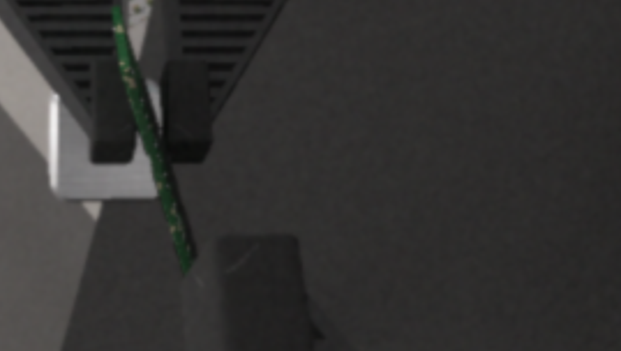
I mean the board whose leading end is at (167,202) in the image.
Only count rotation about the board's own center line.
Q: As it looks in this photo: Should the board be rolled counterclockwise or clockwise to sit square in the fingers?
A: clockwise
